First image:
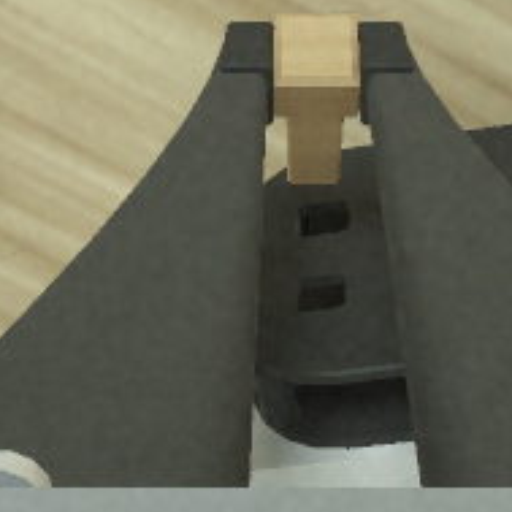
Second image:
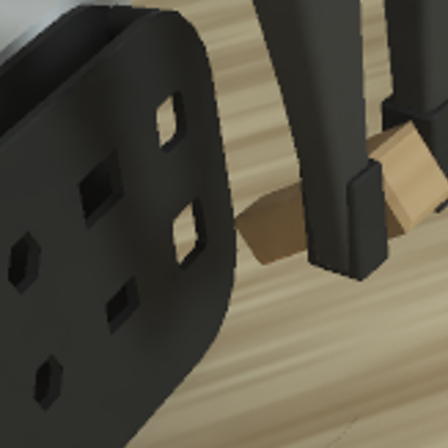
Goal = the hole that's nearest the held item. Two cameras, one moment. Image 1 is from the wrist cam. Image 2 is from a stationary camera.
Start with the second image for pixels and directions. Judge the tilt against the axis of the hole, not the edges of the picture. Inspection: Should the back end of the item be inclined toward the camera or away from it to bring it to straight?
The back end should be inclined 27° away from the camera.
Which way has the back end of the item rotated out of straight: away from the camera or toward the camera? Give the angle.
Toward the camera, 27°
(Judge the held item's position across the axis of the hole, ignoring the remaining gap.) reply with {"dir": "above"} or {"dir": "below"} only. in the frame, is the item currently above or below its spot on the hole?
{"dir": "above"}
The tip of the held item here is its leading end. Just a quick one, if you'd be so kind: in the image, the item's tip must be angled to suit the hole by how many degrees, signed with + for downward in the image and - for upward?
-18°
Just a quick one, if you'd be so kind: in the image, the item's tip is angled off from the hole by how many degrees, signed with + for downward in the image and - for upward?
+18°
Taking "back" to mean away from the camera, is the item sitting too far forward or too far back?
too far forward
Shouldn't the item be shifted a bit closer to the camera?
No
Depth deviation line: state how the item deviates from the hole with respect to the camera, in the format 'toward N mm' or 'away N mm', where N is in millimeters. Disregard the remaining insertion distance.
toward 2.2 mm
